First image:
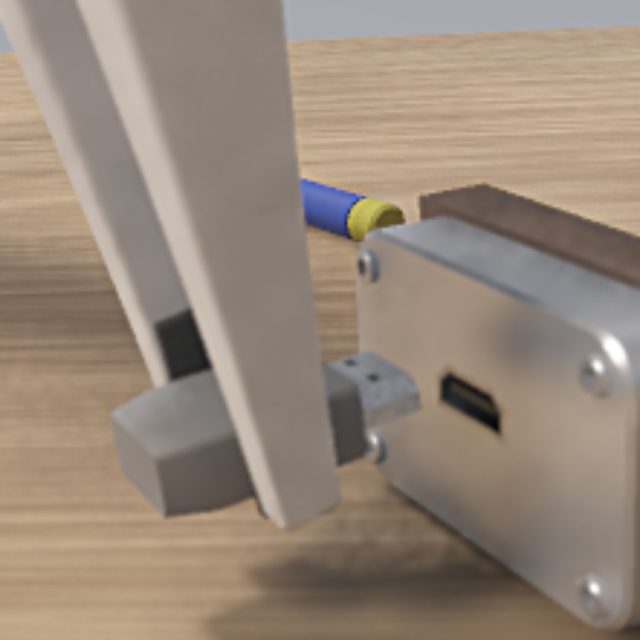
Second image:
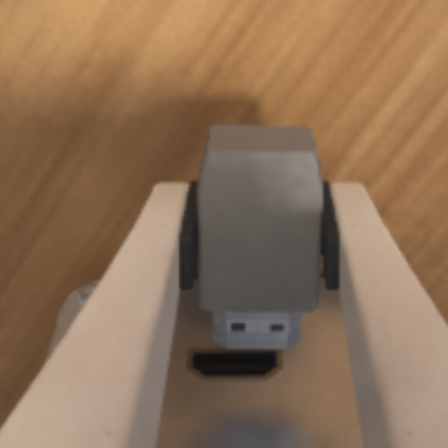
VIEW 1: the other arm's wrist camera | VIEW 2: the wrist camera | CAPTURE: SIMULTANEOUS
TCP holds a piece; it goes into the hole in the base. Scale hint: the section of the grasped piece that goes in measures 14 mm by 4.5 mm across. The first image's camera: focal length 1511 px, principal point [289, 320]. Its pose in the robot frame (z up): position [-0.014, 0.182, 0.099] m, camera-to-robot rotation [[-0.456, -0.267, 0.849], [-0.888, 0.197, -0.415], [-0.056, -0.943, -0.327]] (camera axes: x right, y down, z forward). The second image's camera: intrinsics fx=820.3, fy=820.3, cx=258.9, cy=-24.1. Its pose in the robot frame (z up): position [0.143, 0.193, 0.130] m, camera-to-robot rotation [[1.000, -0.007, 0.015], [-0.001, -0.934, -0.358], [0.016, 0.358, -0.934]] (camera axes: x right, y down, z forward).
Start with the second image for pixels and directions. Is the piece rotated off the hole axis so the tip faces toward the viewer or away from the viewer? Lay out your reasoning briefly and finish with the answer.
Tip at [257, 340]
30 mm back along its center line: [260, 173]
If it were straight, that would be at [258, 184]
The difference has a component of 11.9 px away from the viewer
At about 3.91 px/mm, that's 11.9 / 3.91 = 3.0 mm
Its rear end leans asin(3.0 / 30) = 6° that way, so its tip points toward the viewer
So: toward
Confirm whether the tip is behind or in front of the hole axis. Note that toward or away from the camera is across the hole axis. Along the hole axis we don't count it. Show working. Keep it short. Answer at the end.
The second image: tip at [257, 340], hole at [234, 363]
The first image: tip at [392, 376], hole at [470, 400]
Let g be the gap along the axis, d the offset away from the second image's camera, and s the offset to the right in the second image
s ≈ 3.7 mm
In the second image it looks 3.4 mm out along the axis: 0.69 g + 0.72 d - 0.01 s = 3.4
In the first image it looks -5.5 mm across the axis (down is positive): 0.9 d - 0.44 s = -5.5
Solving: g = 9.5 mm, d = -4.3 mm
So: in front
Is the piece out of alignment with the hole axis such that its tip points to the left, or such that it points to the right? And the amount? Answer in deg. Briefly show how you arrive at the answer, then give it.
Tip at [257, 340]
30 mm back along its center line: [260, 173]
If it were straight, that would be at [258, 184]
The difference has a component of 2.1 px to the right
At about 6.64 px/mm, that's 2.1 / 6.64 = 0.3 mm
Its rear end leans asin(0.3 / 30) = 1° that way, so its tip points to the left
So: left, 1°
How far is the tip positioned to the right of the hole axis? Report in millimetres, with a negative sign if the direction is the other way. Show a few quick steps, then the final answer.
Tip at [257, 340], hole at [234, 363]
Gap along the axis ≈ 9.4 mm
Pushed straight in, it lands at [256, 384]
Its miss has a component of 21.8 px to the right
Scale that way ≈ 5.94 px/mm
Offset = 21.8 / 5.94 = 3.7 mm
So: 3.7
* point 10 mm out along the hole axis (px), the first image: [404, 417]
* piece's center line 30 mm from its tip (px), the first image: [181, 449]
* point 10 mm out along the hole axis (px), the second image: [234, 318]
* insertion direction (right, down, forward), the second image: [-0.01, 0.93, 0.36]
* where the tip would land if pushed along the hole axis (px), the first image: [454, 361]
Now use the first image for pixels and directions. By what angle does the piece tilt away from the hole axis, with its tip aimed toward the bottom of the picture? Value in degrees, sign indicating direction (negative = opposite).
-5
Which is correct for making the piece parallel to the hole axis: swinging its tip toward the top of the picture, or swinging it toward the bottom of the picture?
down
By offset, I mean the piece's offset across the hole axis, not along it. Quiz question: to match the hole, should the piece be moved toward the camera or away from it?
Toward it
